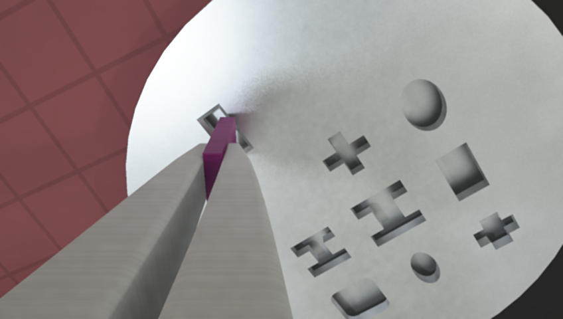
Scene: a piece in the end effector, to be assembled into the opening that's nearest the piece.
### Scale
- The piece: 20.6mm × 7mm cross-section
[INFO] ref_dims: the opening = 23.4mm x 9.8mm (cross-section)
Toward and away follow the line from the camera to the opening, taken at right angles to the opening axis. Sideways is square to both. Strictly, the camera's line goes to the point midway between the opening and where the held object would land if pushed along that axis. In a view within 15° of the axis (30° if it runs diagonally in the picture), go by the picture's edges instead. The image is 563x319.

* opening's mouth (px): x=225, y=134
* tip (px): x=228, y=137
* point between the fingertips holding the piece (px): x=221, y=161
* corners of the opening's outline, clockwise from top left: x=202, y=120, x=218, y=109, x=248, y=147, x=232, y=157
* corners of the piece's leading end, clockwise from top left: x=220, y=116, x=235, y=116, x=237, y=157, x=222, y=157
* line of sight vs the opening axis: 21.2°
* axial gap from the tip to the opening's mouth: 3.8 mm
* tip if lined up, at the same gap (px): x=224, y=136
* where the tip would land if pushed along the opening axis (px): x=229, y=135
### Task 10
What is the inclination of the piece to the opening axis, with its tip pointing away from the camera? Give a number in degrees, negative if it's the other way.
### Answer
0.0
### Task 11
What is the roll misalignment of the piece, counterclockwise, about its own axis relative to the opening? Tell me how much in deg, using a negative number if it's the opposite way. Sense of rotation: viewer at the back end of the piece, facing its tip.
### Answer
-35.1
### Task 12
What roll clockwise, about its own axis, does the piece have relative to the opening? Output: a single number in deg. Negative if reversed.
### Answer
35.1
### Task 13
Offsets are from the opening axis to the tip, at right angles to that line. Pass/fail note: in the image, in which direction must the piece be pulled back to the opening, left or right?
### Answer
Left
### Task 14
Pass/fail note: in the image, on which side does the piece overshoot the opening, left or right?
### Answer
Right
